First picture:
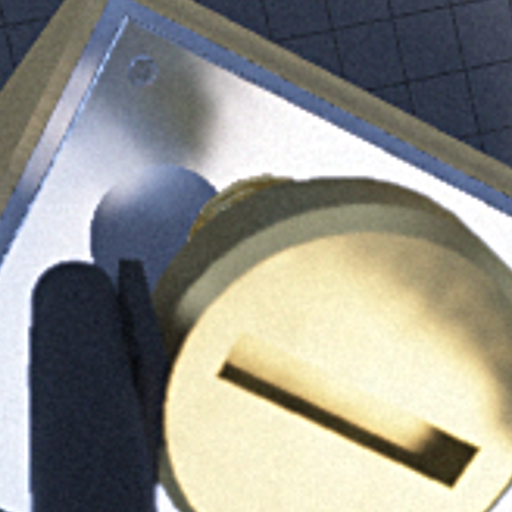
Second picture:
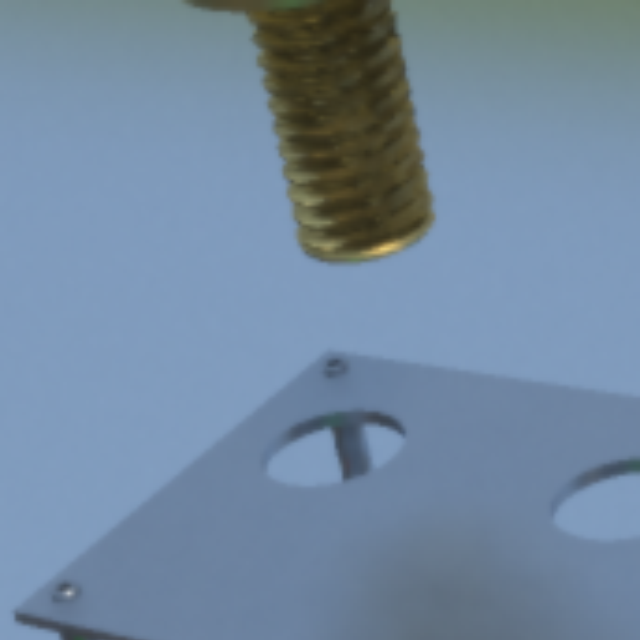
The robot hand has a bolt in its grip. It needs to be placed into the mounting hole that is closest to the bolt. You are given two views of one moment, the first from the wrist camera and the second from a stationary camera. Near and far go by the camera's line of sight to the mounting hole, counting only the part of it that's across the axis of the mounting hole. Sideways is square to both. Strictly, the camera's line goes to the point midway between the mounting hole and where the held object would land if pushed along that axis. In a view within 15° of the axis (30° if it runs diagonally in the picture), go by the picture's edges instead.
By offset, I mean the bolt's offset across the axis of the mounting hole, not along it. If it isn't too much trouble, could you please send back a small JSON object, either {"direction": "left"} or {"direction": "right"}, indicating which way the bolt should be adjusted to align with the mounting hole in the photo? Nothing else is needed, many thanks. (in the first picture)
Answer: {"direction": "left"}

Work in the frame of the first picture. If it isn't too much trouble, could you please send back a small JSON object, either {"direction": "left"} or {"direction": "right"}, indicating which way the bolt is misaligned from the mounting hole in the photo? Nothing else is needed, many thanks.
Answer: {"direction": "right"}

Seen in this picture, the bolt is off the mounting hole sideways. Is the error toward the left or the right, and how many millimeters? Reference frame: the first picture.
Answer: Toward the right, 11.7 mm

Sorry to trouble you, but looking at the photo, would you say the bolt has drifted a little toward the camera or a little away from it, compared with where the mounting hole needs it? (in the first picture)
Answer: toward
